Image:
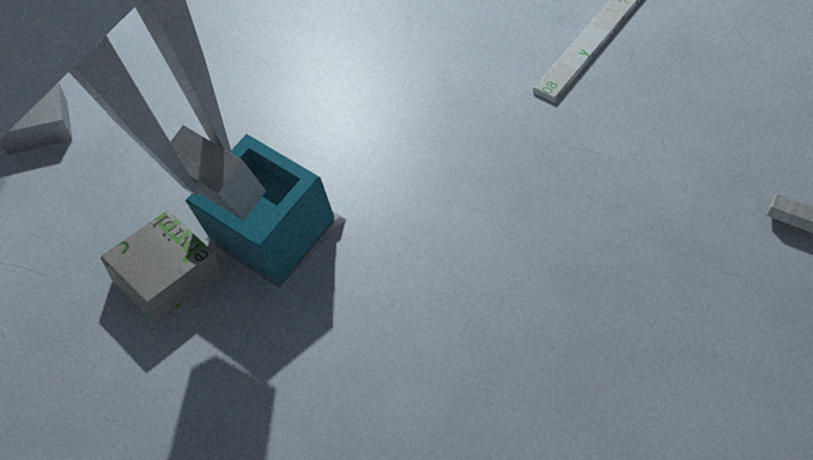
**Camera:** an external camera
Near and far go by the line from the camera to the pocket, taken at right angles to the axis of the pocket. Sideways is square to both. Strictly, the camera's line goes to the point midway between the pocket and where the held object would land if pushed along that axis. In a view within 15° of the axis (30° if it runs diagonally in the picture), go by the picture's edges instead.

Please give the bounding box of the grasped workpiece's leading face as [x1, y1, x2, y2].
[189, 157, 266, 221]
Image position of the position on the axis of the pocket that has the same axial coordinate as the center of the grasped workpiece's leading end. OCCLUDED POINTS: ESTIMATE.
(255, 161)
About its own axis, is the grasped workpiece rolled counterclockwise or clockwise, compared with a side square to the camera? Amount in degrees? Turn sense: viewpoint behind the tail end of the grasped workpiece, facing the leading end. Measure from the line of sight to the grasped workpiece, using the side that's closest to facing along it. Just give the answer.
Counterclockwise, 15 deg
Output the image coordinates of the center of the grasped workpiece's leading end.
(227, 188)
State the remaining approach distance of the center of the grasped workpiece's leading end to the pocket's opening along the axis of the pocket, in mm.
14 mm
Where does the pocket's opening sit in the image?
(262, 176)
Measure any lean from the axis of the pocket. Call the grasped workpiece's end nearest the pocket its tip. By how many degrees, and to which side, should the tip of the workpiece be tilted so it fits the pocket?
6° to the left
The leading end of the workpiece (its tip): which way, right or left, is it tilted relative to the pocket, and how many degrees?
Right, 6°
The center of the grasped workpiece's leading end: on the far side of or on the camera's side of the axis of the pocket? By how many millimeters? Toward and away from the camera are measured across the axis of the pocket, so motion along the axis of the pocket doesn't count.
Camera's side, 8 mm
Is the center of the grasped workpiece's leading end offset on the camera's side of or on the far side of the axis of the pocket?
Camera's side
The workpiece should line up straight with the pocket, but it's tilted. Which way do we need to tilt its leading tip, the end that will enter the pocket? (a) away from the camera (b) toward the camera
b
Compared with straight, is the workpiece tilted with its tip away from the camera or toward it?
It's tilted with its tip away from the camera.
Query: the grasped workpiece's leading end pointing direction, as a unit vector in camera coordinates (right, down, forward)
[0.13, 0.31, 0.94]
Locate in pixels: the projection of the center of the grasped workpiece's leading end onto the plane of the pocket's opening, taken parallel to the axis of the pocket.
(235, 203)
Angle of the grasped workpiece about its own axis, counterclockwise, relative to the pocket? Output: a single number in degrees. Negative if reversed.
1
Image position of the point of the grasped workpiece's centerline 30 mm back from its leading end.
(206, 164)
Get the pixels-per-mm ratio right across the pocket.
2.0
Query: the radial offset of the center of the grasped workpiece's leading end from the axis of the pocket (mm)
20 mm
